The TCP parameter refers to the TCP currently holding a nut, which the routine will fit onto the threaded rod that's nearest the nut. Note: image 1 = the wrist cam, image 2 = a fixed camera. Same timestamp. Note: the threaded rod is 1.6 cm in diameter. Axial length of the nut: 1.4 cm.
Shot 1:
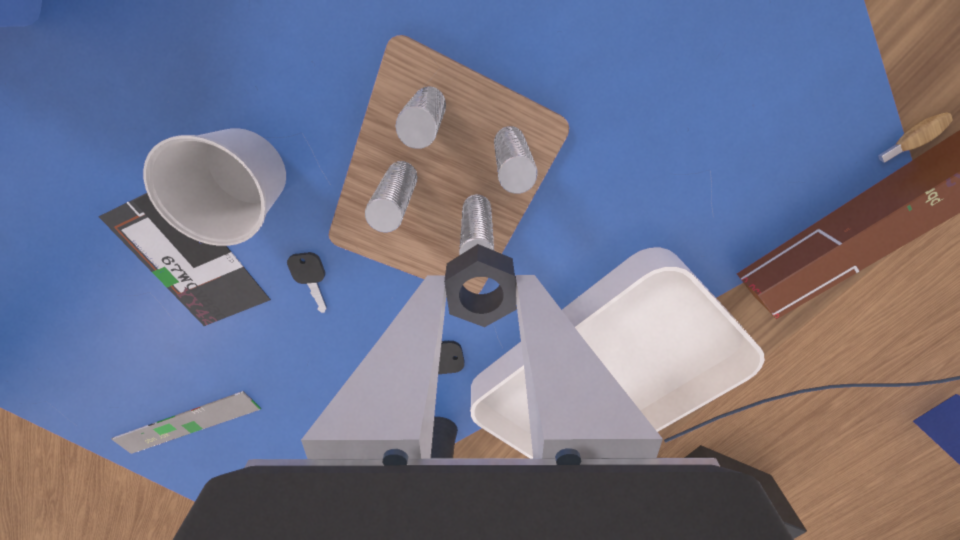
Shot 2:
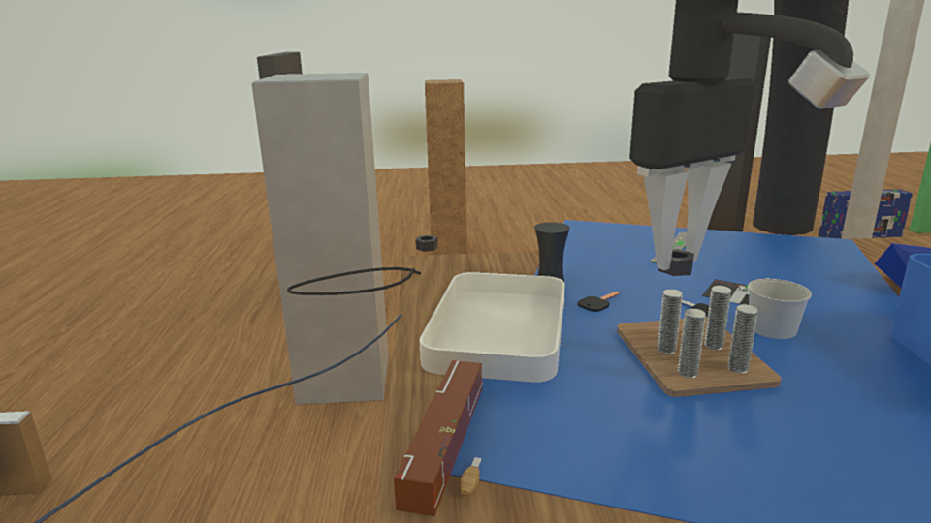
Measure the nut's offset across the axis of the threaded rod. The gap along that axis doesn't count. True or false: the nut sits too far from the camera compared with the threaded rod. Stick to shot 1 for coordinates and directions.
False

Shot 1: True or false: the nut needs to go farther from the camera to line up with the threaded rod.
True

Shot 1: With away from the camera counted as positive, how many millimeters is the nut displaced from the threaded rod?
-1.4 mm

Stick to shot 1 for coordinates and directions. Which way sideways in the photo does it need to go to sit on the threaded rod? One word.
left
